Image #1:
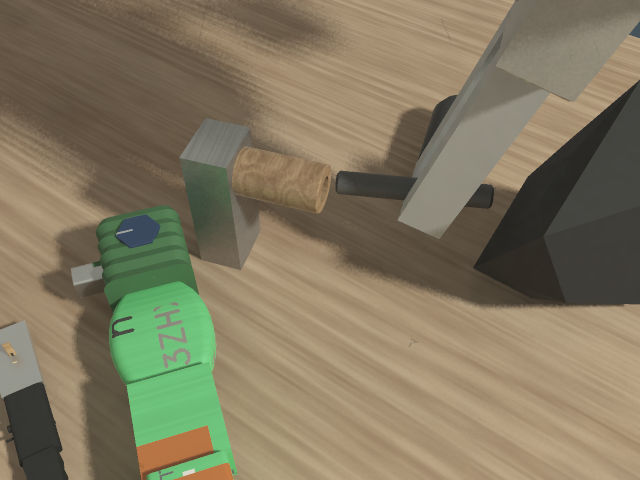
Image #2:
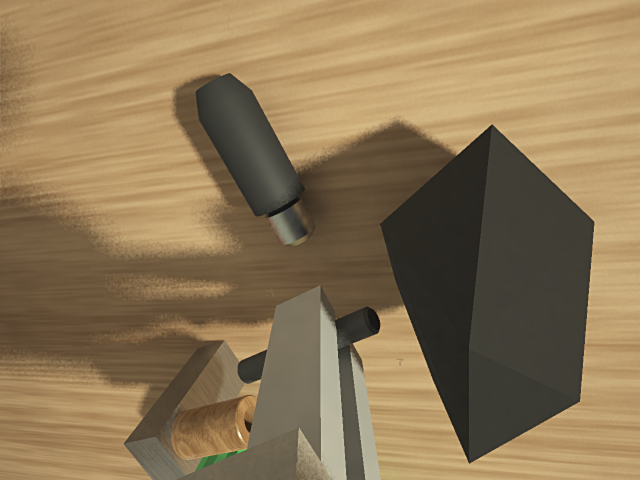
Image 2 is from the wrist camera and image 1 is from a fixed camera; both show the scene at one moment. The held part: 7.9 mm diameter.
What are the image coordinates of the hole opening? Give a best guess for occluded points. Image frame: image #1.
(324, 189)
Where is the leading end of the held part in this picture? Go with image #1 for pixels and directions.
(336, 182)
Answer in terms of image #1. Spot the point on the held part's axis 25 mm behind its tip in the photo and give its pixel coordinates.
(411, 189)
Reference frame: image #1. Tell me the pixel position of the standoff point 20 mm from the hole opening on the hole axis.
(386, 203)
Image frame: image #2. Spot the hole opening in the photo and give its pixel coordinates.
(252, 420)
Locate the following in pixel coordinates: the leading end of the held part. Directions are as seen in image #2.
(244, 372)
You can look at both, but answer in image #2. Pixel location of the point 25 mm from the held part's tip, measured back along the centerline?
(302, 348)
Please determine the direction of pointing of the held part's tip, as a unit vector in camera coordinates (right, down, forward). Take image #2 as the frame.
[-0.77, 0.42, 0.48]
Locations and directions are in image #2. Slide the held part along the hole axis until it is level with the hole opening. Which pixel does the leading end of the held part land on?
(243, 372)
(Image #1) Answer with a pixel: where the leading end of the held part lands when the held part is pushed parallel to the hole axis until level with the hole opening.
(335, 181)
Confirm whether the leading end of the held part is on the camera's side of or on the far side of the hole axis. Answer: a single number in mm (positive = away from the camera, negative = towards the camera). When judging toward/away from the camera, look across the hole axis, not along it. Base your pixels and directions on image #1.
+14.7
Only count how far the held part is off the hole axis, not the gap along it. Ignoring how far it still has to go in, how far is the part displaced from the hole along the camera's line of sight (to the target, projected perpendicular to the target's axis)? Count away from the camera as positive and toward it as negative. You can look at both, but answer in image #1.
+14.7 mm
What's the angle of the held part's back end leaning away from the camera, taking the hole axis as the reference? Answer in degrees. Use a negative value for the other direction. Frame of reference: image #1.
+3
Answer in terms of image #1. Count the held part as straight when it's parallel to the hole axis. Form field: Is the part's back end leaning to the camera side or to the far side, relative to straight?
The back end leans 3° to the far side.
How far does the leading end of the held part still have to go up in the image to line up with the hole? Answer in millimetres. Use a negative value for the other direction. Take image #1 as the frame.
-3.2
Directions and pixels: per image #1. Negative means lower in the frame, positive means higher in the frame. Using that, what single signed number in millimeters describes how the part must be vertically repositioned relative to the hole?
-3.2 mm
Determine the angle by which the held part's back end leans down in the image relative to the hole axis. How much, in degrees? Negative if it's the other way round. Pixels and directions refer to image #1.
-7
